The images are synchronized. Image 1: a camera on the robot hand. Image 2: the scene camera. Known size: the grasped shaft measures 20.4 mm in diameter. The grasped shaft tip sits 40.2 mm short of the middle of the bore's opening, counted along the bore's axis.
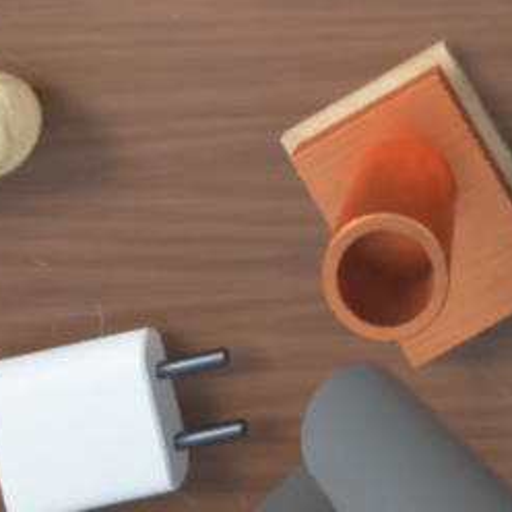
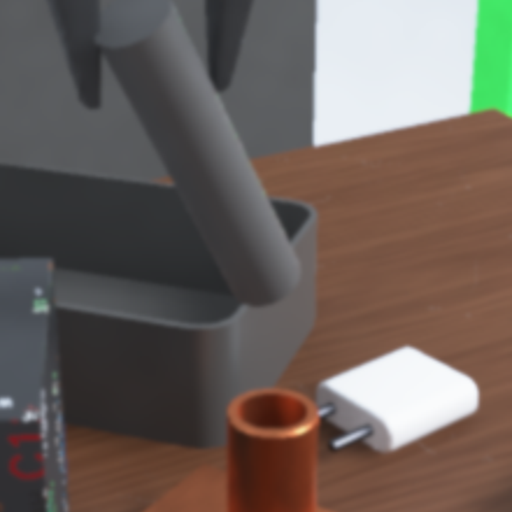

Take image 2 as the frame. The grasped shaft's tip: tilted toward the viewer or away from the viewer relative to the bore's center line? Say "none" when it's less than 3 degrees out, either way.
away

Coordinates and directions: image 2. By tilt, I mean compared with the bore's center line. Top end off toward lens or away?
toward

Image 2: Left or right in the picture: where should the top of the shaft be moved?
Right

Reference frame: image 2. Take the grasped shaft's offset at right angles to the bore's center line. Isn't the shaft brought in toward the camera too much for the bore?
No
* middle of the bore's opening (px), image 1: (385, 278)
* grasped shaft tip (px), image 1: (358, 426)
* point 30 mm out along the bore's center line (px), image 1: (368, 359)
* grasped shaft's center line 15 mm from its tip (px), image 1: (390, 464)
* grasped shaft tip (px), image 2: (266, 279)
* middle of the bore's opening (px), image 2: (272, 411)
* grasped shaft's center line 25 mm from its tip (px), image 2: (236, 219)
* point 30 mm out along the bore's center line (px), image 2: (273, 320)
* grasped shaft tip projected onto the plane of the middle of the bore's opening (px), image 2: (265, 401)
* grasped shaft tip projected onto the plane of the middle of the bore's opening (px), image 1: (382, 306)

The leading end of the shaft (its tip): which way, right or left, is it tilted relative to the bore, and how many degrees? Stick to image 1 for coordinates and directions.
Left, 24°

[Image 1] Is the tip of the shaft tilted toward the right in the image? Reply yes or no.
no
